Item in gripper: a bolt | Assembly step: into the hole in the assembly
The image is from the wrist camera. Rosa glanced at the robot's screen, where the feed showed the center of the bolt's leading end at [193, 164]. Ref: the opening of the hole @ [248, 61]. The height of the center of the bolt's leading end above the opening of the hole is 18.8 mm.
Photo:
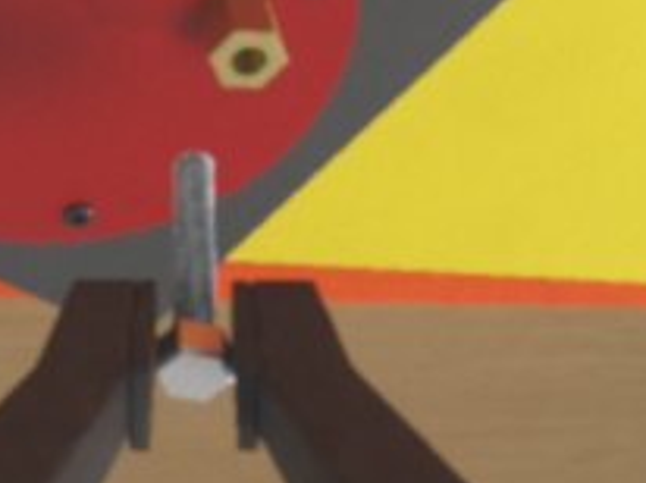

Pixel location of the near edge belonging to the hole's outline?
[245, 46]
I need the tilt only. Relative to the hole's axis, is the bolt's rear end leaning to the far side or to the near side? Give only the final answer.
near side
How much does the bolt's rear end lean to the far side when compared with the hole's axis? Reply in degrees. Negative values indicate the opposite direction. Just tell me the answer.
-3
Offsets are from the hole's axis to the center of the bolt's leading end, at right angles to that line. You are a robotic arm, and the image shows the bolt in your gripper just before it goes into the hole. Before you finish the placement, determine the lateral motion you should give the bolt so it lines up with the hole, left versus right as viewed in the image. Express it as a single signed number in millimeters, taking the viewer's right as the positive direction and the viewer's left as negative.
+12 mm
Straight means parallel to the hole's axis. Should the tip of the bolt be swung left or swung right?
It should be swung left.
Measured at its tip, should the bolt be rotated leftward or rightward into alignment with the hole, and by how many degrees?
Leftward, 7°
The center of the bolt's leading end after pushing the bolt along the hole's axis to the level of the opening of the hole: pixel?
[178, 79]
